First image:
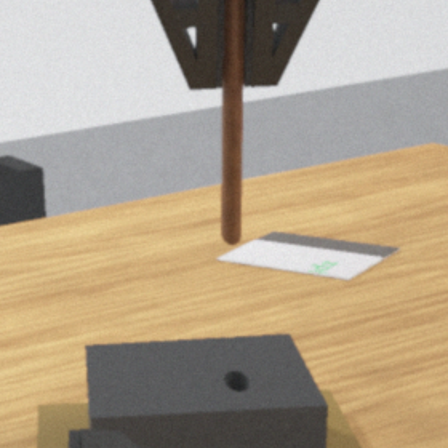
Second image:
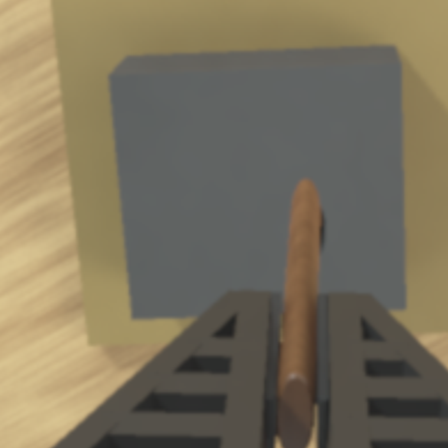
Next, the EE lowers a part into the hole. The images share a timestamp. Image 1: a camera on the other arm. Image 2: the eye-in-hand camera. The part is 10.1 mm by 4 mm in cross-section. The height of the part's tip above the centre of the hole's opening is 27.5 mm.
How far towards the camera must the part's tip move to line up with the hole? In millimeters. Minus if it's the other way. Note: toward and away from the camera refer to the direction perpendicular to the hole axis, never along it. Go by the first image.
10.5

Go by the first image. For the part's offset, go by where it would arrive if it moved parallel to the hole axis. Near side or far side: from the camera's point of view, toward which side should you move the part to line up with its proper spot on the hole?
Near side

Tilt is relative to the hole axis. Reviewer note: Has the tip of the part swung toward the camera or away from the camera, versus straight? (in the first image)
The tip has swung 7° away from the camera.

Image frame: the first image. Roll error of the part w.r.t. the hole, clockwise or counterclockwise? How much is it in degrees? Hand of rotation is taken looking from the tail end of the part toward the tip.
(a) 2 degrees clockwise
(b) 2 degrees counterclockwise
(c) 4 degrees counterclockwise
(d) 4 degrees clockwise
d

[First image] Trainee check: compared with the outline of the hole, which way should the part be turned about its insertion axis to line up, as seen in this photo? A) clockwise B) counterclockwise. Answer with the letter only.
B

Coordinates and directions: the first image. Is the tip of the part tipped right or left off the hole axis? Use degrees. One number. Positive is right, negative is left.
0
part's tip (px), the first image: (231,235)
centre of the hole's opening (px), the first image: (236,381)
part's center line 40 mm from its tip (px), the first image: (233,35)
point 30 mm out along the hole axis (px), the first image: (237,238)
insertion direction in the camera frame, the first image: [0.07, 0.91, 0.40]
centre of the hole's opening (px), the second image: (310,228)
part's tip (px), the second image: (305,212)
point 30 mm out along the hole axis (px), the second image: (307,291)
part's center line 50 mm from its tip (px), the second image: (295,407)
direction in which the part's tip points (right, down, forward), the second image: [0.01, -0.44, 0.90]
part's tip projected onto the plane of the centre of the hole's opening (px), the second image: (308,164)
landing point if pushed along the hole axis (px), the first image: (230,362)

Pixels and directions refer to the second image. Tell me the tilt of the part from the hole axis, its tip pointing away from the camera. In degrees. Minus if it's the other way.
-7

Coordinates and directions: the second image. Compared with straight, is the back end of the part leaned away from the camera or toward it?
Away from the camera

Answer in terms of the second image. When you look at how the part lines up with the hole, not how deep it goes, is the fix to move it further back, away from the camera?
Yes

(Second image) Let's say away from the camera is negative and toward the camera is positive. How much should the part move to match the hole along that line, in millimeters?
-10.5 mm
